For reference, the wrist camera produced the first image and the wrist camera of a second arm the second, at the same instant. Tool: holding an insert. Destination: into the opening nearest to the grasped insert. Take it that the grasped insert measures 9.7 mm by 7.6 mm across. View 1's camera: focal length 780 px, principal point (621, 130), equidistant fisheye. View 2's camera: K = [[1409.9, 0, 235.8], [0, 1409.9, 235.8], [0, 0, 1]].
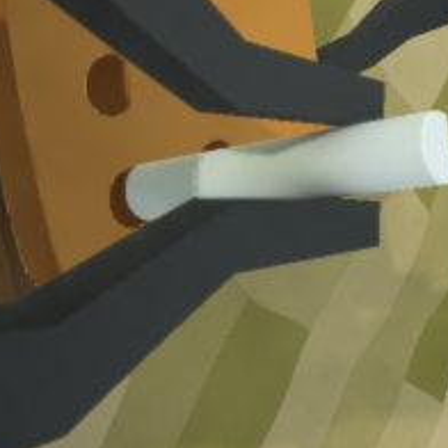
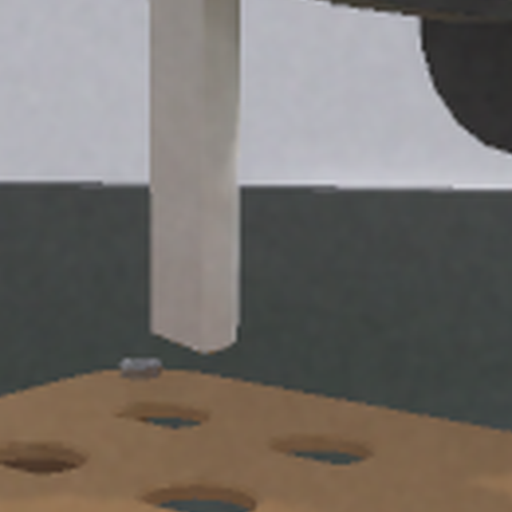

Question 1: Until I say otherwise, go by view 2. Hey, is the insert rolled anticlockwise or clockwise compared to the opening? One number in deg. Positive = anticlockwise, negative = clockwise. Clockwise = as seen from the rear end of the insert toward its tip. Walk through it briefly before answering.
Across its tip, its midline runs from (164, 324) to (225, 348)
Matched to the opening, that would run from (160, 326) to (228, 347)
So it's rolled about 7° clockwise
=> -7
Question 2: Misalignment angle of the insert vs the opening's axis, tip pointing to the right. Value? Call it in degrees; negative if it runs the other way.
+1
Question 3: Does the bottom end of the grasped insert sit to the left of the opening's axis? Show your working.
Tip at (194, 336), opening at (162, 414)
Gap along the axis ≈ 9.0 mm
Pushed straight in, it lands at (193, 413)
Its miss has a component of 30.7 px to the right
Scale that way ≈ 8.81 px/mm
Offset = 30.7 / 8.81 = 3.5 mm
=> No
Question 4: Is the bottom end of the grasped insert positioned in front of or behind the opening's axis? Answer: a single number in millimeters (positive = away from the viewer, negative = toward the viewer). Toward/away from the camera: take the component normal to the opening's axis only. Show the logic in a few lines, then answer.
View 2: tip at (194, 336), opening at (162, 414)
View 1: tip at (145, 192), opening at (135, 198)
Let g be the gap along the axis, d the offset away from view 2's camera, and s the offset to the right in view 2
s ≈ 3.5 mm
In view 2 it looks 8.7 mm out along the axis: 0.96 g + 0.26 d = 8.7
In view 1 it looks -1.4 mm across the axis (down is positive): 0.88 d - 0.47 s = -1.4
Solving: g = 9.0 mm, d = 0.3 mm
=> +0.3
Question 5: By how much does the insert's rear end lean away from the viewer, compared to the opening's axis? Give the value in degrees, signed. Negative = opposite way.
-12
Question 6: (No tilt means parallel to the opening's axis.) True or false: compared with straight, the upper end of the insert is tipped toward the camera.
True
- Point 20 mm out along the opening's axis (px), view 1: (193, 207)
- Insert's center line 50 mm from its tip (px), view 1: (369, 157)
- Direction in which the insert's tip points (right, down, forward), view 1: [-0.95, 0.14, 0.28]
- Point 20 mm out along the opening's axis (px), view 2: (164, 239)
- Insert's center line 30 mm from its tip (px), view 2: (194, 76)
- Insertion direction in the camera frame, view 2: [-0.02, 0.99, 0.14]
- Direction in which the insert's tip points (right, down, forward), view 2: [-0.01, 0.94, 0.34]
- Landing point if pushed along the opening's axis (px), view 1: (122, 188)
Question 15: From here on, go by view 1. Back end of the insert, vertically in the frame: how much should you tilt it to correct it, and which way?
10°, down
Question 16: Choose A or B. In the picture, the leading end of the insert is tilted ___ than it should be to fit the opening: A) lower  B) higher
A
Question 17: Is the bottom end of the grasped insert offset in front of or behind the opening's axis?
In front
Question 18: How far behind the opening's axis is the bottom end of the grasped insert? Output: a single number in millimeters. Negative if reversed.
-3.2
